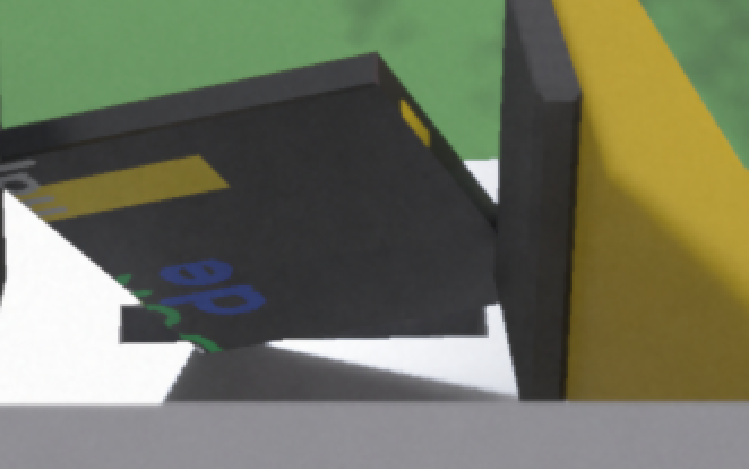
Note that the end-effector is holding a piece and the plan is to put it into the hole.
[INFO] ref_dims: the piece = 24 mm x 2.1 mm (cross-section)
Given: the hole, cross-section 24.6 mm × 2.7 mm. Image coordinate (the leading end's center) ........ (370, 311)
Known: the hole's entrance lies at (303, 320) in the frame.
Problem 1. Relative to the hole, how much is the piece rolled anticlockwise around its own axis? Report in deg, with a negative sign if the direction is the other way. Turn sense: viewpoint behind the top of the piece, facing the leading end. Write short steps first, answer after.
Across its leading end, its midline runs from (202, 340) to (547, 282)
Matched to the hole, that would run from (203, 344) to (547, 278)
So it's rolled about 1° clockwise
Final answer: -1
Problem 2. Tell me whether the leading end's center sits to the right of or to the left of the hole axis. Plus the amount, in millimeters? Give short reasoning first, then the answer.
Leading end at (370, 311), hole at (303, 320)
Gap along the axis ≈ 4.7 mm
Pushed straight in, it lands at (367, 343)
Its miss has a component of 66.3 px to the right
Scale that way ≈ 14.86 px/mm
Offset = 66.3 / 14.86 = 4.5 mm
Final answer: Right, 4.5 mm
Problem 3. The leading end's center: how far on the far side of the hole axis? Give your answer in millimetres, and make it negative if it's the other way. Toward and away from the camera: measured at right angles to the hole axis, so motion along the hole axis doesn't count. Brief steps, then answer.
Leading end at (370, 311), hole at (303, 320)
Gap along the axis ≈ 4.7 mm
Pushed straight in, it lands at (367, 343)
Its miss has a component of 17.9 px nearer to the camera
Scale that way ≈ 13.63 px/mm
Offset = 17.9 / 13.63 = 1.3 mm
Final answer: -1.3
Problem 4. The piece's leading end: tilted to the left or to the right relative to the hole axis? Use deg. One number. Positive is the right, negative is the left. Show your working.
Leading end at (370, 311)
30 mm back along its center line: (184, 124)
If it were straight, that would be at (394, 69)
The difference has a component of 205.5 px to the left
At about 18.16 px/mm, that's 205.5 / 18.16 = 11.3 mm
Its top leans asin(11.3 / 30) = 22° that way, so its leading end points to the right
Final answer: 22
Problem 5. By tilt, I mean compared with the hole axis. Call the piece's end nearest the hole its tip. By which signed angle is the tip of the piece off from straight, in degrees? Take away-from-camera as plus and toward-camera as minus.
+6°
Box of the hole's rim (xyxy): [120, 298, 486, 342]
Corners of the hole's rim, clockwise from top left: (121, 305), (482, 298), (486, 334), (120, 342)
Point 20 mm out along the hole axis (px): (309, 174)
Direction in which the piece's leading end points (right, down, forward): [0.38, 0.48, 0.79]
